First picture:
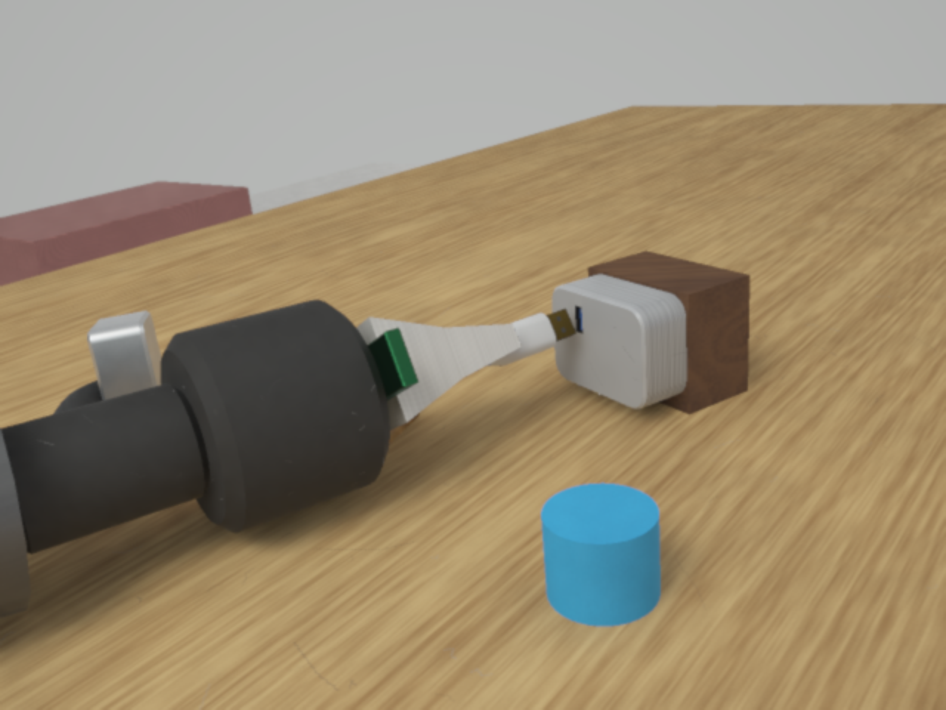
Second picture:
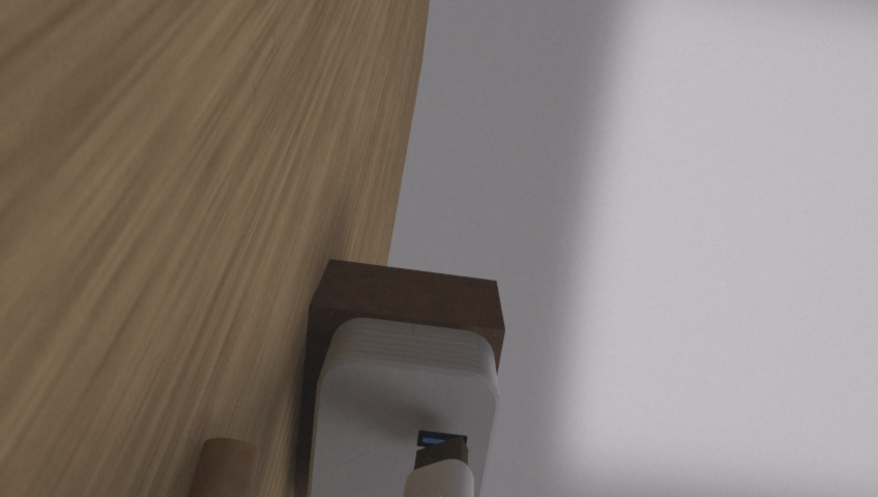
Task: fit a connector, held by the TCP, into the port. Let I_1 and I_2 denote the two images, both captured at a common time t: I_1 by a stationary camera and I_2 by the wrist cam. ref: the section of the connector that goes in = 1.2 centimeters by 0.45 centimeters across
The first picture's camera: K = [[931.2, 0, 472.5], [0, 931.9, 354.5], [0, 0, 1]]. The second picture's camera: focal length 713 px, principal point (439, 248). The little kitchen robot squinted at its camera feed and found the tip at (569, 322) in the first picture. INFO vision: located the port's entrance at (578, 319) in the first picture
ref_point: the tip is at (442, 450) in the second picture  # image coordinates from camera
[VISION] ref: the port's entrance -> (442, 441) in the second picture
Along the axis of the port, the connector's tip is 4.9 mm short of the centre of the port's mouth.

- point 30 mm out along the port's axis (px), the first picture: (523, 337)
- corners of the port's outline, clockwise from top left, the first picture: (574, 305), (581, 307), (583, 334), (575, 331)
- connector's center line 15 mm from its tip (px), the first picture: (541, 332)
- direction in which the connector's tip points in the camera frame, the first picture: [0.83, -0.30, 0.46]
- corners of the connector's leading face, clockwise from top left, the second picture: (416, 449), (461, 435), (468, 450), (423, 464)
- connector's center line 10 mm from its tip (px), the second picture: (440, 475)
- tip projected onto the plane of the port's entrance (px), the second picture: (442, 438)
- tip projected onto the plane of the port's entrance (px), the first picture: (577, 319)
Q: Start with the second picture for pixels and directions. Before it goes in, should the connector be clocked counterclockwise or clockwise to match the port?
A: clockwise
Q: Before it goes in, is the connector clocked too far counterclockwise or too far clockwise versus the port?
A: counterclockwise
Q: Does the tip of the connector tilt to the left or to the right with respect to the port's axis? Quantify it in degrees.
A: 2.7 degrees right
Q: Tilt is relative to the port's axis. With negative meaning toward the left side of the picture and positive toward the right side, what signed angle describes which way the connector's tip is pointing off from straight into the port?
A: +2.7°
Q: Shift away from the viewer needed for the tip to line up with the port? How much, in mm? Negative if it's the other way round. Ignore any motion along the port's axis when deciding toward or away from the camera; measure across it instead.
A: 0.8
